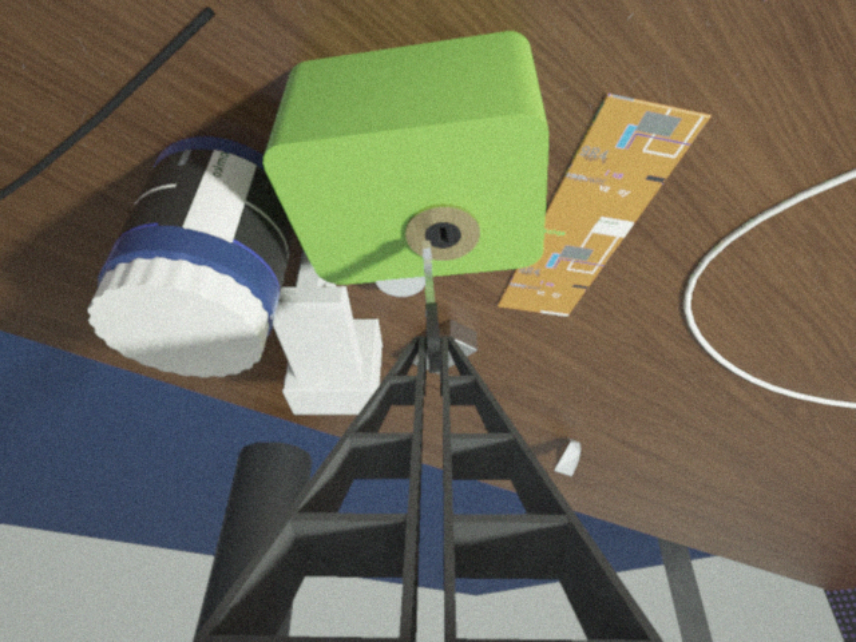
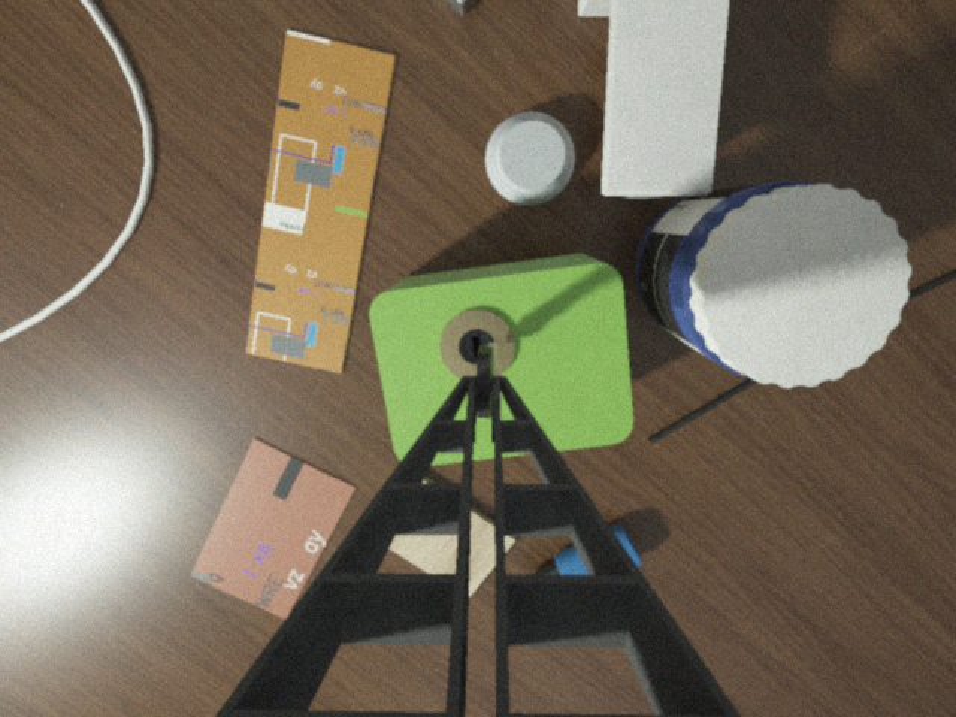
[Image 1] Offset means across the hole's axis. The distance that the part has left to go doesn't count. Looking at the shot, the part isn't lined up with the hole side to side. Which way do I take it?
Right

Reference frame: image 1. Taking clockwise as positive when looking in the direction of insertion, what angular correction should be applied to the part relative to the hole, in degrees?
-7°

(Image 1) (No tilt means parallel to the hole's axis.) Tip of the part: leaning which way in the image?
Left

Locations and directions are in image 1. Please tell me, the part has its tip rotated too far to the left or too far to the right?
Too far to the left.
